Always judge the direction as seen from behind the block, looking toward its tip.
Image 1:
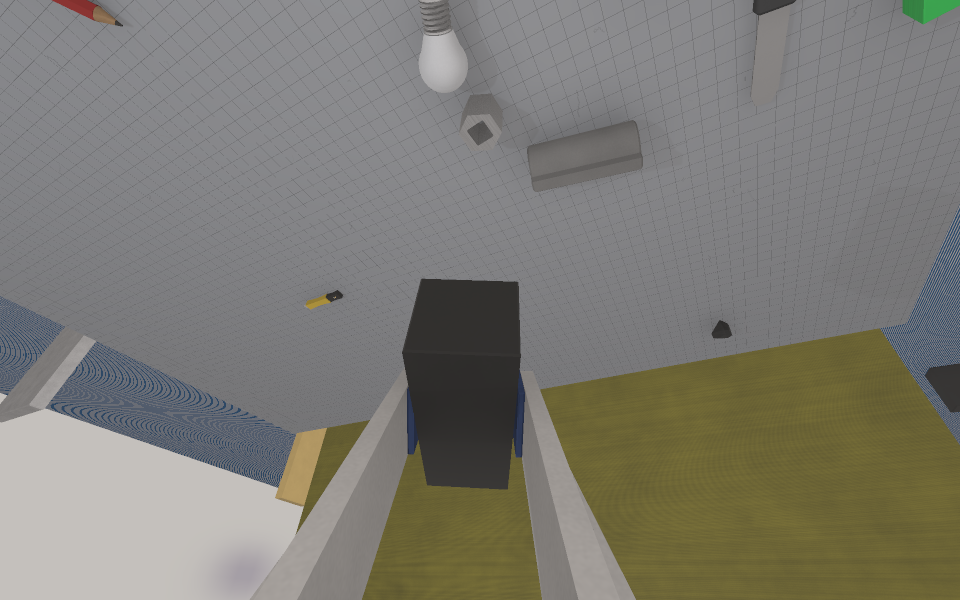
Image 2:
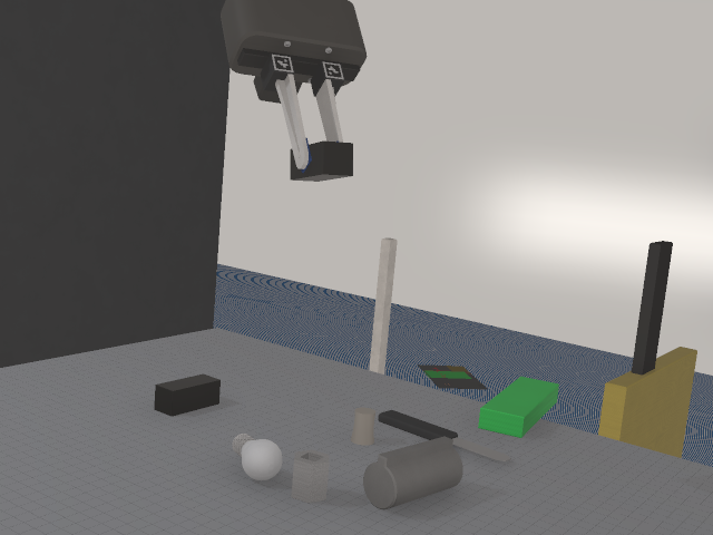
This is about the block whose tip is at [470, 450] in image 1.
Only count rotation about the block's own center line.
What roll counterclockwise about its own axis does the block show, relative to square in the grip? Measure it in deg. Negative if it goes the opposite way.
-2
